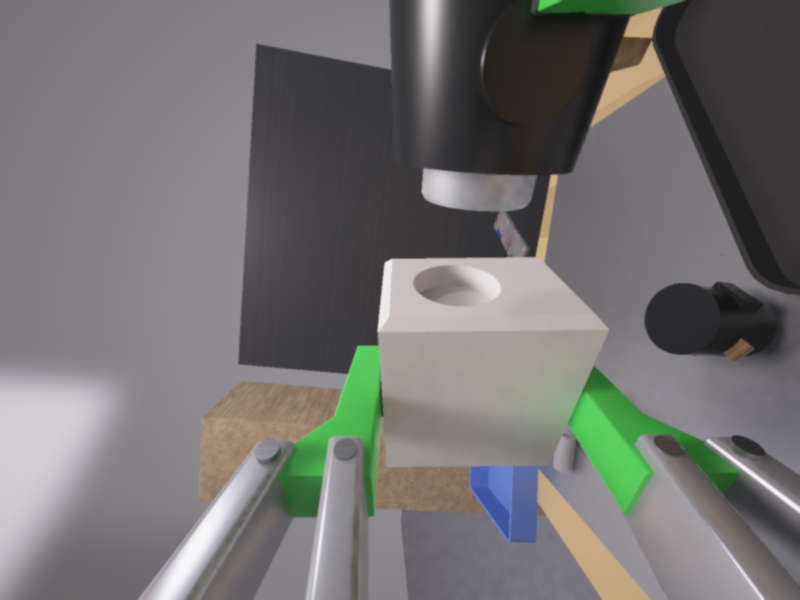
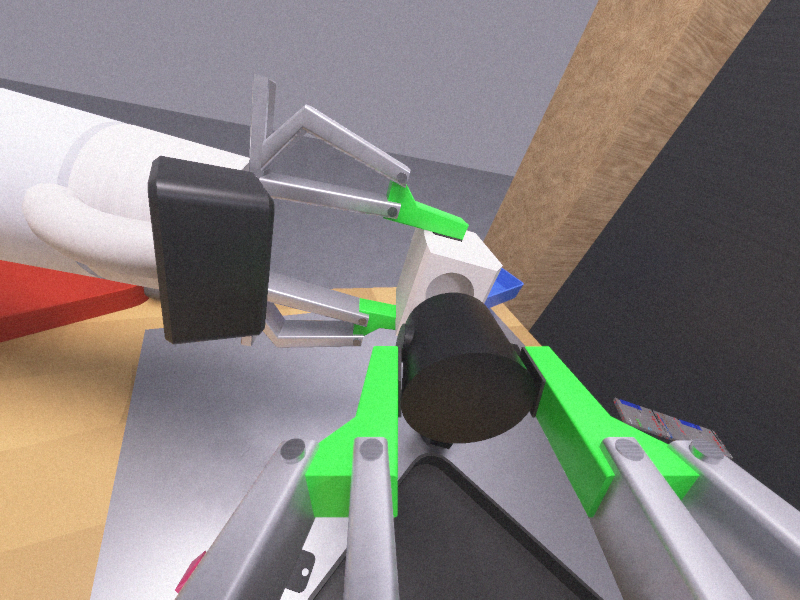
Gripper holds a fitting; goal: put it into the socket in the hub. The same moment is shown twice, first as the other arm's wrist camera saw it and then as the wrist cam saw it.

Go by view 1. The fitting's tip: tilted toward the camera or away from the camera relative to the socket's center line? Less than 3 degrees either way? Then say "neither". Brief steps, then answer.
If it were straight, the fitting would be seen about 77° from end-on
It's seen about 79° from end-on
Its back end leans 79 - 77 = 2° away from the camera, so its tip points toward the camera
=> neither

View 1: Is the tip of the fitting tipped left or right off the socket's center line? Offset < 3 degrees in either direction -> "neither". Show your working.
Tip at (474, 199)
20 mm back along its center line: (492, 79)
If it were straight, that would be at (487, 78)
The difference has a component of 4.7 px right
At about 6.02 px/mm, that's 4.7 / 6.02 = 0.8 mm
Its back end leans asin(0.8 / 20) = 2° that way, so its tip points left
=> neither

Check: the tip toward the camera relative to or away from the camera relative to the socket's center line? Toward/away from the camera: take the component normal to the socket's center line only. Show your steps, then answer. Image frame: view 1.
View 1: tip at (474, 199), socket at (455, 283)
View 2: tip at (445, 320), socket at (449, 295)
Let g be the gap along the axis, d the offset away from view 1's camera, and s the offset to the right in view 1
s ≈ 2.1 mm
In view 1 it looks 17.6 mm out along the axis: 0.88 g + 0.47 d - 0.01 s = 17.6
In view 2 it looks -4.6 mm across the axis (right is positive): 0.65 d - 0.76 s = -4.6
Solving: g = 22.5 mm, d = -4.6 mm
=> Toward

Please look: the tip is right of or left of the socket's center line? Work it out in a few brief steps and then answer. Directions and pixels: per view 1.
Tip at (474, 199), socket at (455, 283)
Gap along the axis ≈ 22.4 mm
Pushed straight in, it lands at (463, 292)
Its miss has a component of 8.4 px right
Scale that way ≈ 4.02 px/mm
Offset = 8.4 / 4.02 = 2.1 mm
=> Right
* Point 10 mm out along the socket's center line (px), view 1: (459, 247)
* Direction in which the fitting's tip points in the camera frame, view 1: [-0.03, 0.86, 0.50]
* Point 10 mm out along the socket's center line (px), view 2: (453, 305)
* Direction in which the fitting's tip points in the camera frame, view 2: [-0.02, -0.52, 0.85]
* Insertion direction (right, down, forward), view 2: [-0.01, -0.48, 0.88]
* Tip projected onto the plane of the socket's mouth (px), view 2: (438, 294)
